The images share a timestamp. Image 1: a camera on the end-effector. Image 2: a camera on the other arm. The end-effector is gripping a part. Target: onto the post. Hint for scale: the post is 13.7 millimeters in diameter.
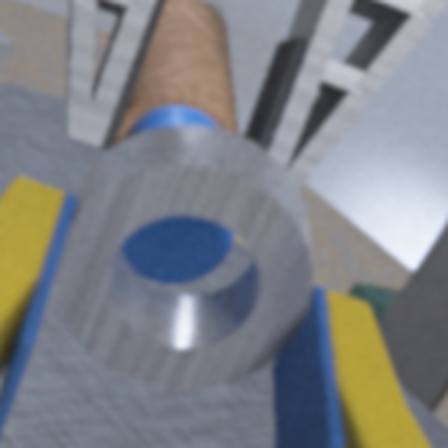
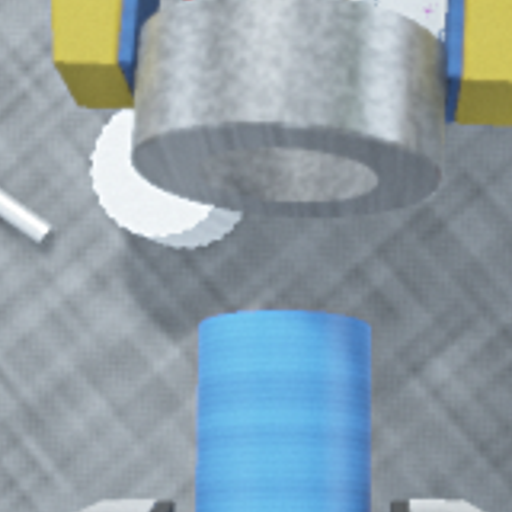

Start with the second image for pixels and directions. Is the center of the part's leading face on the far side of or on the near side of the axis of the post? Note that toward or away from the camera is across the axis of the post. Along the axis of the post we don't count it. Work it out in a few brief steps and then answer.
The second image: leading end at [286, 176], post at [285, 327]
The first image: leading end at [188, 234], post at [173, 231]
Let g be the gap along the axis, d the offset away from the second image's camera, and s the offset to the right in the second image
s ≈ 0.0 mm
In the second image it looks 11.8 mm out along the axis: 0.98 g - 0.19 d = 11.8
In the first image it looks 0.3 mm out along the axis: 0.46 g + 0.85 d - 0.26 s = 0.3
Solving: g = 11.0 mm, d = -5.6 mm
Answer: near side

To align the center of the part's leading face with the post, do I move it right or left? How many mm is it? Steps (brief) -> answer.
Leading end at [286, 176], post at [285, 327]
Gap along the axis ≈ 10.9 mm
Pushed straight on, it lands at [285, 313]
Its miss has a component of 0.3 px right
Scale that way ≈ 12.81 px/mm
Offset = 0.3 / 12.81 = 0.0 mm
Answer: 0.0 mm

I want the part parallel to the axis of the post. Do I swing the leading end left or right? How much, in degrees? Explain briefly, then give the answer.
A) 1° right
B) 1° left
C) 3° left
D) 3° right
Leading end at [286, 176]
10 mm back along its center line: [293, 55]
If it were straight, that would be at [288, 54]
The difference has a component of 5.9 px right
At about 12.68 px/mm, that's 5.9 / 12.68 = 0.5 mm
Its back end leans asin(0.5 / 10) = 3° that way, so its leading end points left
Answer: D

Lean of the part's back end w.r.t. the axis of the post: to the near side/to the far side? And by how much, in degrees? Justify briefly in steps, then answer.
Leading end at [286, 176]
10 mm back along its center line: [293, 55]
If it were straight, that would be at [288, 54]
The difference has a component of 0.2 px to the far side
At about 4.61 px/mm, that's 0.2 / 4.61 = 0.0 mm
Its back end leans asin(0.0 / 10) = 0° that way
Answer: 0°
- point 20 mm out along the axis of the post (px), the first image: [171, 326]
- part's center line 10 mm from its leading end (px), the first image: [184, 283]
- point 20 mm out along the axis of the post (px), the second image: [287, 89]
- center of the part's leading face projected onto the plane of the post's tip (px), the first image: [188, 188]

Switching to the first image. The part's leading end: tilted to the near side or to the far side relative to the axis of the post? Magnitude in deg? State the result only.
far side, 1°
